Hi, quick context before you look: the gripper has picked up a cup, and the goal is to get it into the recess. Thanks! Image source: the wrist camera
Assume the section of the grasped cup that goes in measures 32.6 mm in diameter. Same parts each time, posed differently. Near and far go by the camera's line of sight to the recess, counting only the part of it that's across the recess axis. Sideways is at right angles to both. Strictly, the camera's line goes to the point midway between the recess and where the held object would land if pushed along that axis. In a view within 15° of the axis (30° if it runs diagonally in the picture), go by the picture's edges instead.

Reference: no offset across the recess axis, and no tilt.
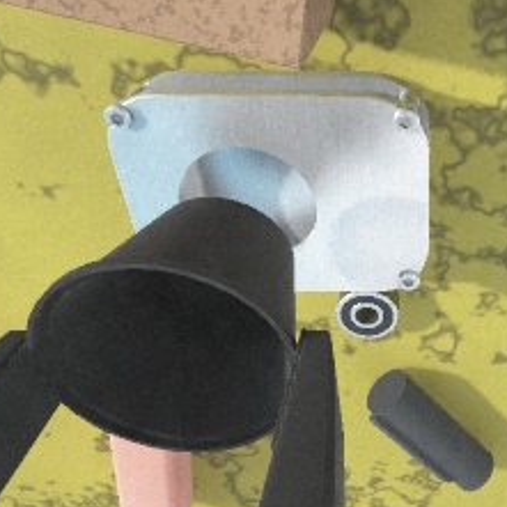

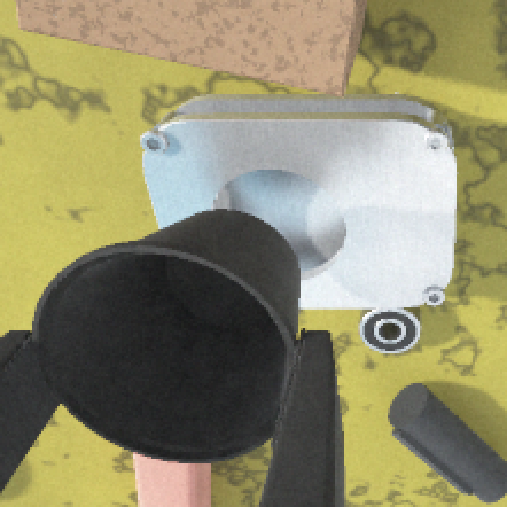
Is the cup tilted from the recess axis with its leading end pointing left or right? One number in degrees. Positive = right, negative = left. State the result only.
+6

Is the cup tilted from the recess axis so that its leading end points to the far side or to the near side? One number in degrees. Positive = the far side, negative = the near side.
+6

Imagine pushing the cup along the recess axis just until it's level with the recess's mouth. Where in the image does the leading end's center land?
(253, 225)

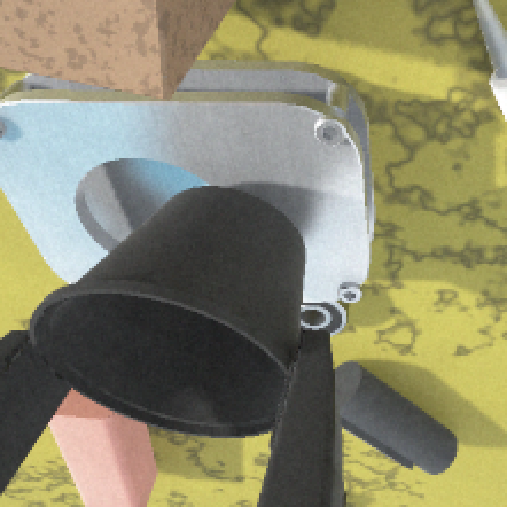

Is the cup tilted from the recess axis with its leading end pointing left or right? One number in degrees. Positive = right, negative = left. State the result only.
+4

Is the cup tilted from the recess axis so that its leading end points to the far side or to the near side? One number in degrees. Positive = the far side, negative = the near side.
-5

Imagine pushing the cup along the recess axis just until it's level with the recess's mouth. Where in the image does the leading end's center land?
(239, 228)

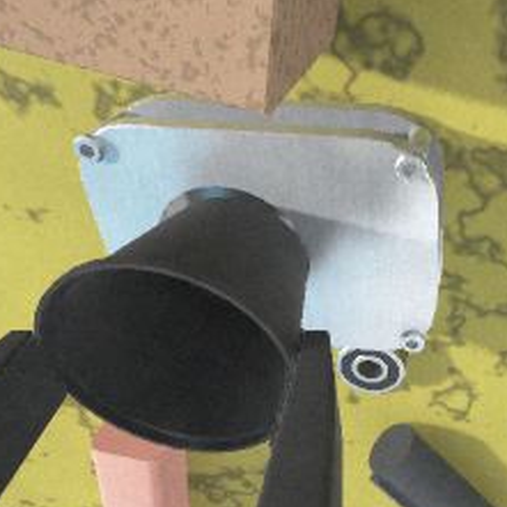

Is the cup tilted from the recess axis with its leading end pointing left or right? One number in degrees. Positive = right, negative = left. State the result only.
0

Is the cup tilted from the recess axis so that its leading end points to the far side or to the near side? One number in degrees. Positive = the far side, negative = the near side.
0

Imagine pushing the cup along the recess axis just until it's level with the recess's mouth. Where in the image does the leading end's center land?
(239, 255)

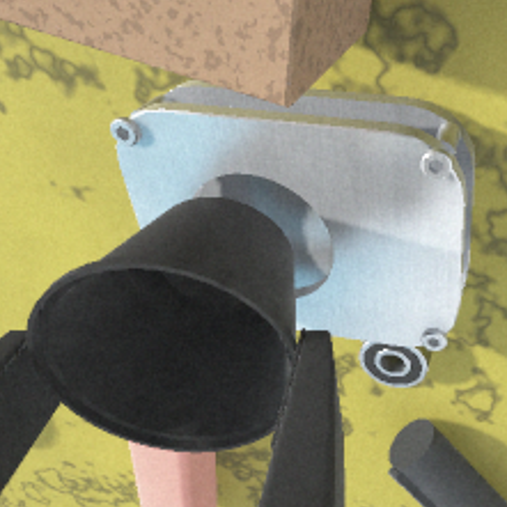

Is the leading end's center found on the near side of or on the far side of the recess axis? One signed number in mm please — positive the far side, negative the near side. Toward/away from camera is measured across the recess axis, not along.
+6.5

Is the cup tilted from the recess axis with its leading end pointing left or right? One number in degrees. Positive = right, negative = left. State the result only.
-8

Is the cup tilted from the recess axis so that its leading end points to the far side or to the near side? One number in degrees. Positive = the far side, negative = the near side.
+8

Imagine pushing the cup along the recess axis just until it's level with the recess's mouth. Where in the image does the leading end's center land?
(233, 245)

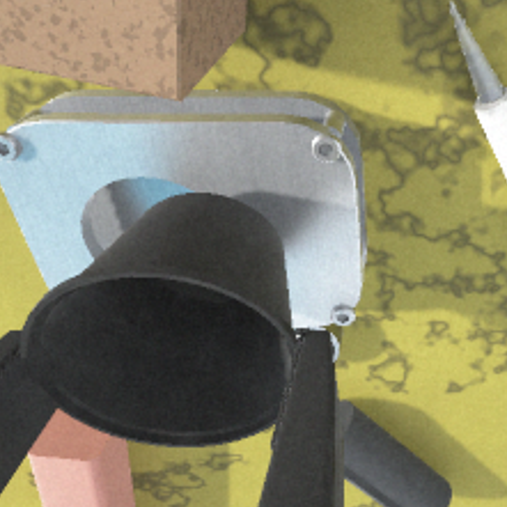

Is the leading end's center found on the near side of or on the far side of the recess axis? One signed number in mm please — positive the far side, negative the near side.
-9.1

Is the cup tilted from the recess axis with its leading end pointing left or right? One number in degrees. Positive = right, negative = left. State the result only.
-5

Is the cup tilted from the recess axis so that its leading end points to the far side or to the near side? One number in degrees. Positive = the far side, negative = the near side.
-1

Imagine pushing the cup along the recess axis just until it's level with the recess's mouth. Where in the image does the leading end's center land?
(218, 237)

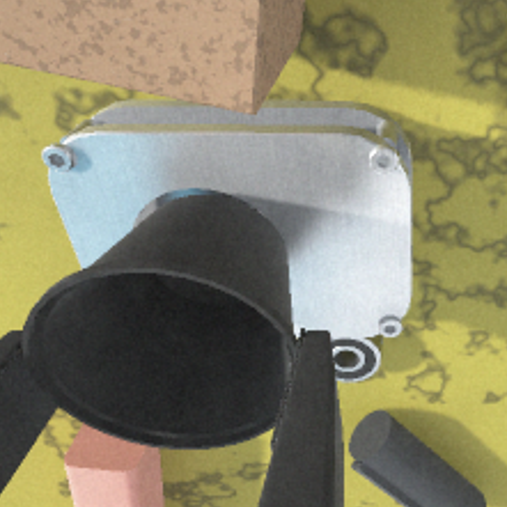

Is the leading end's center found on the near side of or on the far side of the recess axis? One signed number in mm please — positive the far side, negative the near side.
-2.9

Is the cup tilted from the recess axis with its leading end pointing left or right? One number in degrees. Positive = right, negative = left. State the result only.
-2

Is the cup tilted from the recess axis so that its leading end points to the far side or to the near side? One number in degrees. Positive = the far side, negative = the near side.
0

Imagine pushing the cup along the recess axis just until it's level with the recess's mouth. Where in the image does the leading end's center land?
(219, 247)
